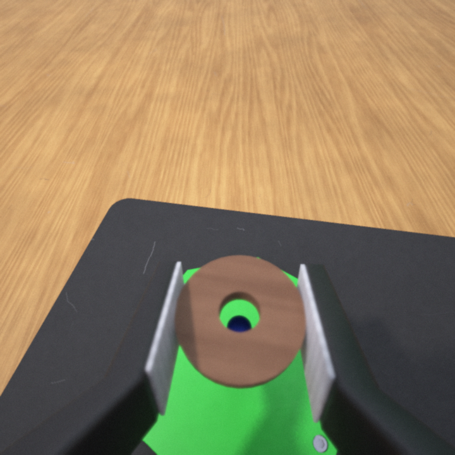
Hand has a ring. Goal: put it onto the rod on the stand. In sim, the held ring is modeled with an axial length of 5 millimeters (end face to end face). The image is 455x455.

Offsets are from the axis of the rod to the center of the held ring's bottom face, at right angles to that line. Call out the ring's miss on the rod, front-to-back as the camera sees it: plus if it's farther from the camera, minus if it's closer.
-1.3 mm
